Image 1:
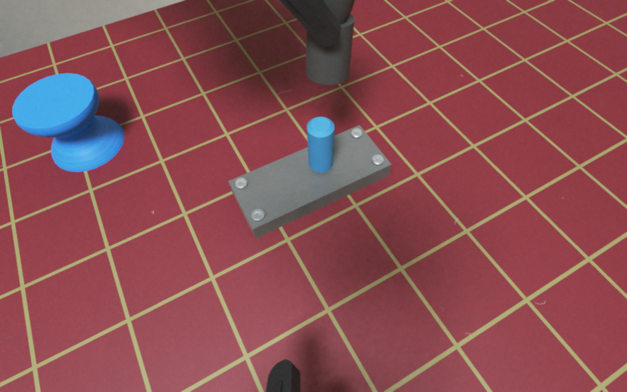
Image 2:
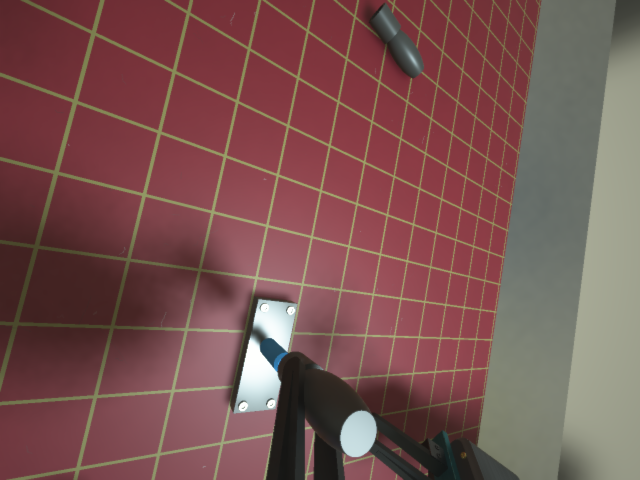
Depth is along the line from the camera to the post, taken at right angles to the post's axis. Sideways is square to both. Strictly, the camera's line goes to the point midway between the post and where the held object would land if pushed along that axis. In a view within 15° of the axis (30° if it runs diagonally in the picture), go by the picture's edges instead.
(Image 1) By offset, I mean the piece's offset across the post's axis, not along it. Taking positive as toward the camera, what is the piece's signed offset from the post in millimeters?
-9 mm
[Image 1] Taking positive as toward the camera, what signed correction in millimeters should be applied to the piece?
+9 mm
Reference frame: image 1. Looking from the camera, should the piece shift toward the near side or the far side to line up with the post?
Near side
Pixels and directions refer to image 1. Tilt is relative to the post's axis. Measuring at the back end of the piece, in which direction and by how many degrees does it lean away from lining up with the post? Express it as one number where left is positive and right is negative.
-2°
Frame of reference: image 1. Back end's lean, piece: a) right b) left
a
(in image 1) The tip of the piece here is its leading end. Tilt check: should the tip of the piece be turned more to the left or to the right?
right
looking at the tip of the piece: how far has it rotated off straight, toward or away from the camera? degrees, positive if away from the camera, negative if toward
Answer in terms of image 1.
-11°
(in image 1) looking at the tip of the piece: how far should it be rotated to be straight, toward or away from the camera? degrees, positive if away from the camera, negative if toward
+11°
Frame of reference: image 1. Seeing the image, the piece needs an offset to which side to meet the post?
The left
